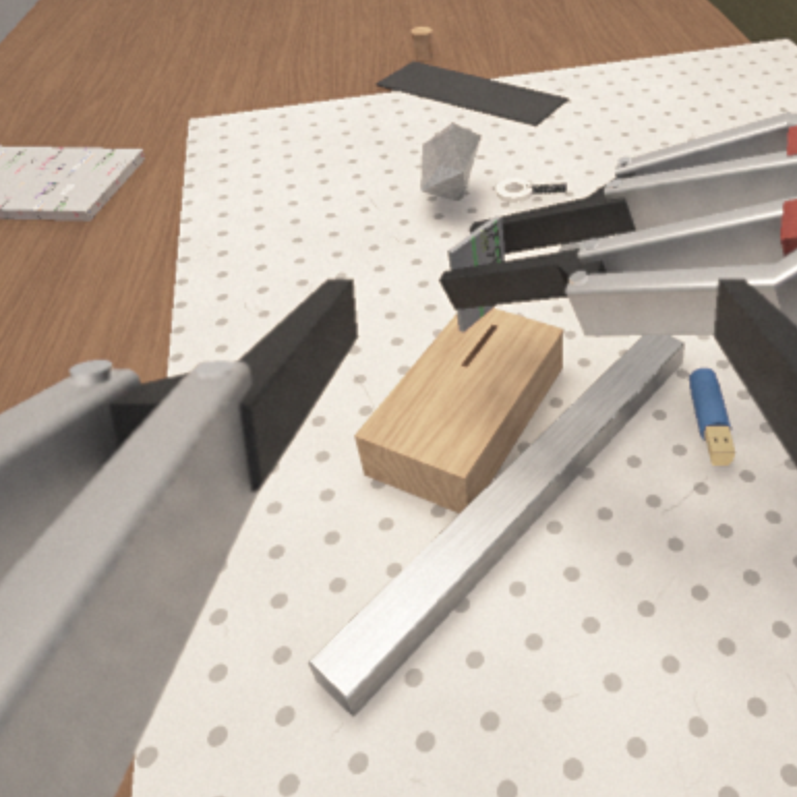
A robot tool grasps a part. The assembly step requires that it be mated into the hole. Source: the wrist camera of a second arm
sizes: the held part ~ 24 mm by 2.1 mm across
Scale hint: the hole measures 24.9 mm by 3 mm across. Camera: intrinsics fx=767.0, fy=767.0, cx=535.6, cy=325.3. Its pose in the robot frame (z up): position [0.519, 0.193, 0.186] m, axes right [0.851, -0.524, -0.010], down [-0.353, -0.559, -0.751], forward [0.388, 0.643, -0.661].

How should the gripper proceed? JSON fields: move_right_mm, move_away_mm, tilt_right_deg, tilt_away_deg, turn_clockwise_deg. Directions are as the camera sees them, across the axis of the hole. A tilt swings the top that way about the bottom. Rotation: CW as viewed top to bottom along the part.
{"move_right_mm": -2.4, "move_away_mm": 11.4, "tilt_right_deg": 2, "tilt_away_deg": -2, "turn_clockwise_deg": -11}
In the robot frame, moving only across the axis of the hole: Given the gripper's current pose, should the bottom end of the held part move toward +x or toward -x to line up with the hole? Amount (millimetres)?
+x, 2.8 mm
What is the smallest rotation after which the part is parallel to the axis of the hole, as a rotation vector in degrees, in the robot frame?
[3, 1, 0]
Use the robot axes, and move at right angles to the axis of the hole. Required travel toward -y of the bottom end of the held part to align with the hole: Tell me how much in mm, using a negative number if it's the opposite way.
-11.4
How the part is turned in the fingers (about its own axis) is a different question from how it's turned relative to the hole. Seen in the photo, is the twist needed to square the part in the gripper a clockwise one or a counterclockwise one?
It's a counterclockwise twist.
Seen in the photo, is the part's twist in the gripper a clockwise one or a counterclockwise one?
It's a clockwise twist.
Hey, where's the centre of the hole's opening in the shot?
x=480, y=345
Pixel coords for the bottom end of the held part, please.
x=484, y=313
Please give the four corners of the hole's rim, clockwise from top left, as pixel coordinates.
x=492, y=324, x=498, y=326, x=467, y=367, x=460, y=365
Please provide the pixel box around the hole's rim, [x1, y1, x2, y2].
[460, 324, 498, 367]
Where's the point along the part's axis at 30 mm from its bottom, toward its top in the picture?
x=475, y=238
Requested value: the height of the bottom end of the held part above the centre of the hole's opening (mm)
25.1 mm
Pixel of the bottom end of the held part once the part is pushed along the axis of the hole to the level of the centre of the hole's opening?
x=488, y=366
